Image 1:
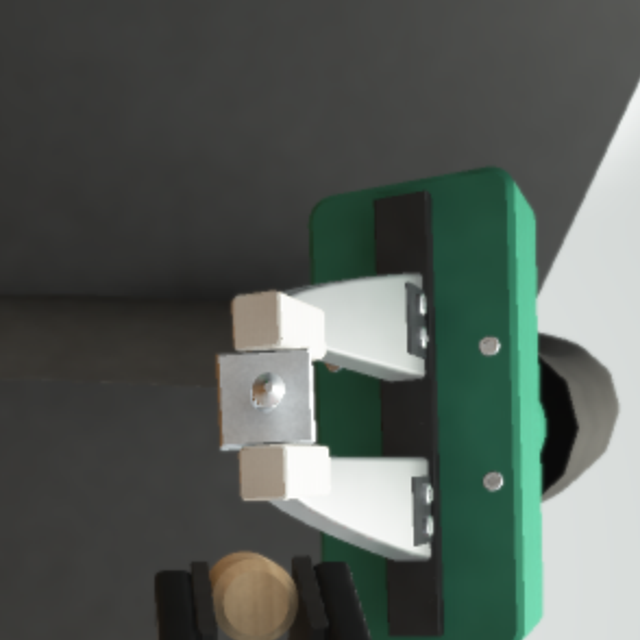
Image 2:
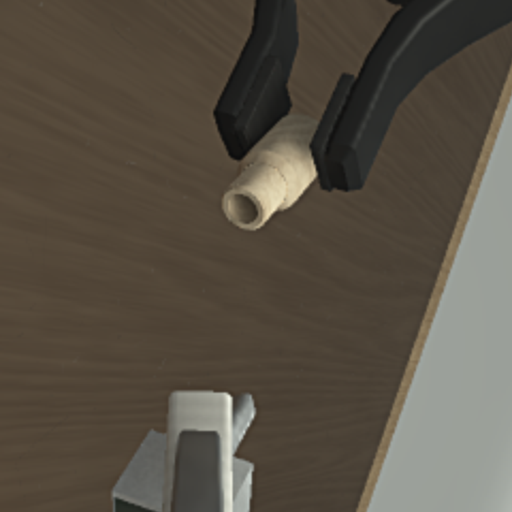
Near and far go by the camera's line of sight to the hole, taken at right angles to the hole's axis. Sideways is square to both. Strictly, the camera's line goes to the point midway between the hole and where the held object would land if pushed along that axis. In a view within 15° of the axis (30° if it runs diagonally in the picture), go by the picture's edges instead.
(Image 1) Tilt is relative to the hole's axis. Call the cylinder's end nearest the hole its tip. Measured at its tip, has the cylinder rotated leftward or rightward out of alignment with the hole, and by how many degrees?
Leftward, 5°
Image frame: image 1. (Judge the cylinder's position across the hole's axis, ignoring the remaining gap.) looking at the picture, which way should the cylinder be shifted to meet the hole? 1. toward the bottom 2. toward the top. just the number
1
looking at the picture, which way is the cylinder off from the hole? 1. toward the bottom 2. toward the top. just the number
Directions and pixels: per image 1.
2
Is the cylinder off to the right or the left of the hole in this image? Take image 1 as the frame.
The right
